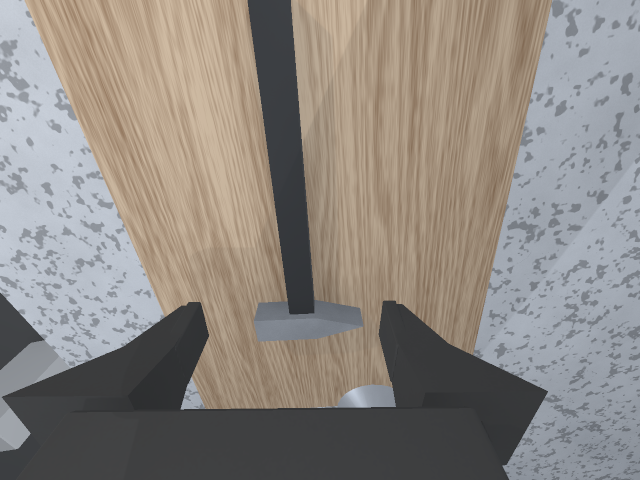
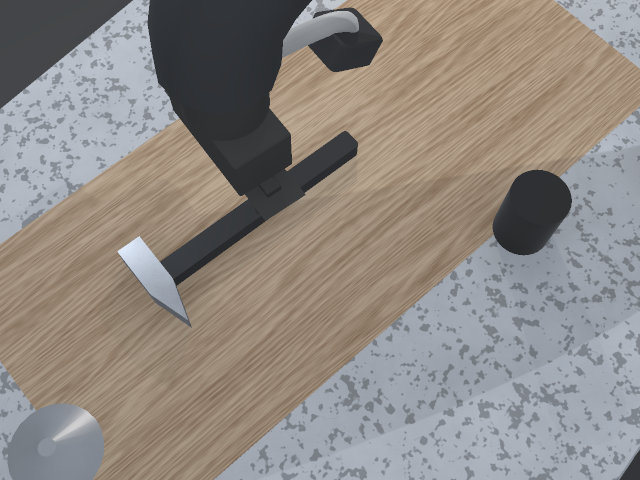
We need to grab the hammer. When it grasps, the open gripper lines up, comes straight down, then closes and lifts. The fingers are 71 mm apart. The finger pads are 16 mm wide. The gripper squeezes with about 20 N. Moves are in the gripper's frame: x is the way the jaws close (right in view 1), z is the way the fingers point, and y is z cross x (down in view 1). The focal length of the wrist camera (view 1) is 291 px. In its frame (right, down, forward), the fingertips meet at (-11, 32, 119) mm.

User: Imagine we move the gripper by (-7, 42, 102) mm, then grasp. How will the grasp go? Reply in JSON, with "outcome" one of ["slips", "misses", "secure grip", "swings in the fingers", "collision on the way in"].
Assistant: {"outcome": "secure grip"}

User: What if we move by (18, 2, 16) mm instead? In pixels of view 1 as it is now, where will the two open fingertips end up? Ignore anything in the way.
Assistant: (257, 297) and (411, 296)

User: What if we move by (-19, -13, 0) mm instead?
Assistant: (148, 293) and (333, 291)

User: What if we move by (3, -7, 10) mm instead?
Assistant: (217, 290) and (383, 289)

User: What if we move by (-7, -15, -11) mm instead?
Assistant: (165, 310) and (369, 309)

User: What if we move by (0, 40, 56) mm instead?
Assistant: (246, 304) and (357, 303)

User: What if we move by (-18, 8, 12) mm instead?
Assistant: (177, 314) and (333, 313)

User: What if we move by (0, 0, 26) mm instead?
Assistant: (223, 281) and (369, 280)

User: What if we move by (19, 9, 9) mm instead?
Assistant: (257, 320) and (415, 319)
